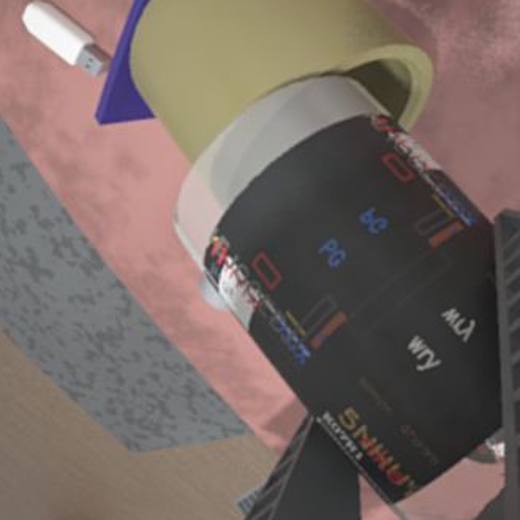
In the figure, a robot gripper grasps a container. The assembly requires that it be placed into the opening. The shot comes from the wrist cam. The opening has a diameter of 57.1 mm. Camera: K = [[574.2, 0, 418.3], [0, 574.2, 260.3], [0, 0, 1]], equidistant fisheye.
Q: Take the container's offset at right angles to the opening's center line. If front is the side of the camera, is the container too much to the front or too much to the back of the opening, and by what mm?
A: Too much to the front, 21.3 mm.
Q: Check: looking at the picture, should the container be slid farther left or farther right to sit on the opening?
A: Farther right
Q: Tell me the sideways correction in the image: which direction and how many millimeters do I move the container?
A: Right, 14.9 mm
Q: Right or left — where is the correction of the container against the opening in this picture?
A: Right
